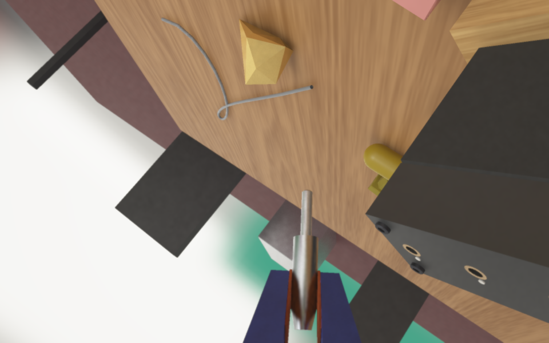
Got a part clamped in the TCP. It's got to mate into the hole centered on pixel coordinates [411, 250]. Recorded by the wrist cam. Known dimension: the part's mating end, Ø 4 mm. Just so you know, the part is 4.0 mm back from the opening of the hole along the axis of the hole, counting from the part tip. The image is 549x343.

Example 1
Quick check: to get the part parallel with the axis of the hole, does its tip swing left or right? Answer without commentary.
Right

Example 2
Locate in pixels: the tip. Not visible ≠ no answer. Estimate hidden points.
(307, 190)

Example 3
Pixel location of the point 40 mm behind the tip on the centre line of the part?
(303, 300)

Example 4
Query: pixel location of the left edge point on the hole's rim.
(405, 246)

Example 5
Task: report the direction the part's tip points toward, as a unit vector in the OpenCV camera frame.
[0.06, -0.93, 0.36]

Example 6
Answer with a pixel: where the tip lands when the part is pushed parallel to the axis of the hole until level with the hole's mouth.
(313, 182)
